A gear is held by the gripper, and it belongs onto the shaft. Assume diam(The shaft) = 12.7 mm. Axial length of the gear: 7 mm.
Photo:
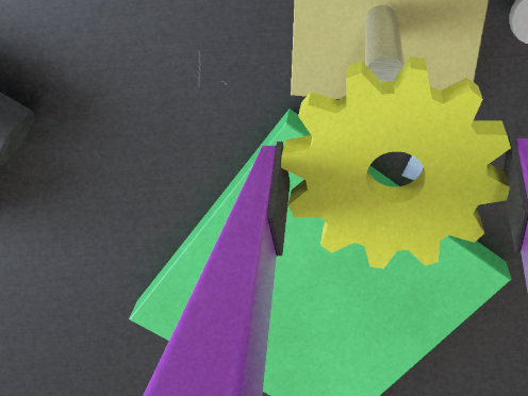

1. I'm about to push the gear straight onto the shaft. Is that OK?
Yes. It's lined up and straight, so push it straight on.

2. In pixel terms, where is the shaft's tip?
(385, 75)

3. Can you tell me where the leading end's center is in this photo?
(395, 162)

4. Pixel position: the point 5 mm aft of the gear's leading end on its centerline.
(395, 173)

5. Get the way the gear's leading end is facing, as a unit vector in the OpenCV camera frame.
[0.03, -0.54, 0.84]

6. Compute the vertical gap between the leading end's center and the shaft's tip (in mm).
59.3 mm

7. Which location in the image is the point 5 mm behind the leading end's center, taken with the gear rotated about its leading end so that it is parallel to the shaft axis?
(396, 172)

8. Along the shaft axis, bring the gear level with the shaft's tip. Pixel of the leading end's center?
(387, 74)
